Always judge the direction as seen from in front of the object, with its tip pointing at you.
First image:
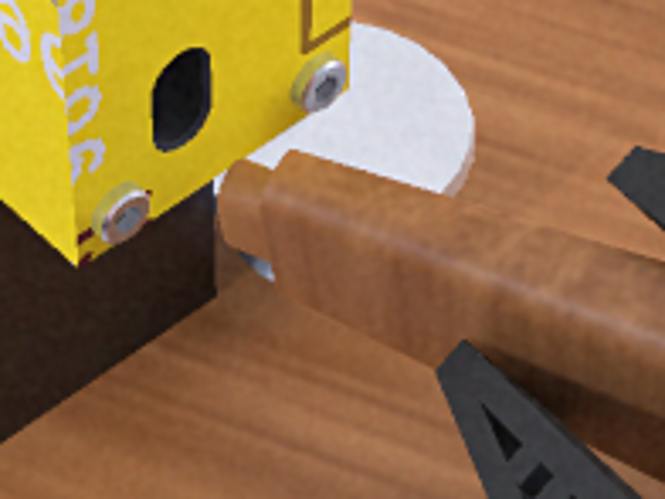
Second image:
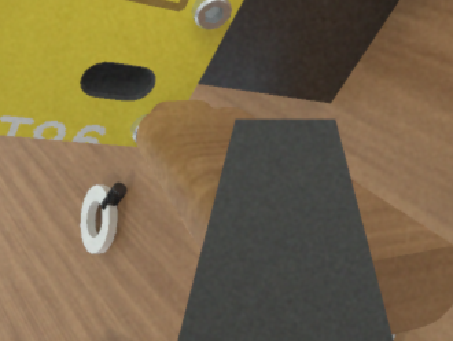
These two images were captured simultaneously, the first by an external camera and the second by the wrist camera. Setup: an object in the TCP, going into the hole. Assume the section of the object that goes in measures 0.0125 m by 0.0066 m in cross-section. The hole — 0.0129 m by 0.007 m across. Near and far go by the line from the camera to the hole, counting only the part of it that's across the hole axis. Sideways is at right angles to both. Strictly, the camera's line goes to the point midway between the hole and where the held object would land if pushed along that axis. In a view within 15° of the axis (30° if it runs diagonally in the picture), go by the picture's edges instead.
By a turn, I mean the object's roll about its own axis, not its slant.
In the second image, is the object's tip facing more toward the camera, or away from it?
Away
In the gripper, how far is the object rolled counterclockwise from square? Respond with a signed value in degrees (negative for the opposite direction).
+23
